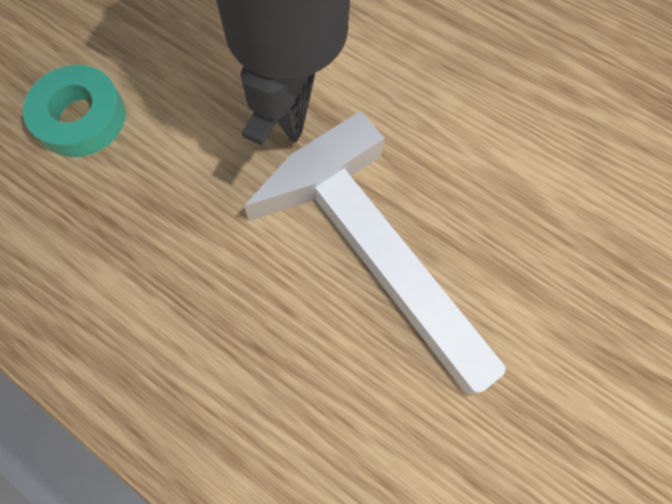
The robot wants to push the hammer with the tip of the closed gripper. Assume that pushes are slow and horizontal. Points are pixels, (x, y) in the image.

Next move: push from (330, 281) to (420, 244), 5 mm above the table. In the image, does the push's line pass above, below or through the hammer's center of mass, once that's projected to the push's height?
Below it

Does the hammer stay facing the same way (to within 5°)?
No
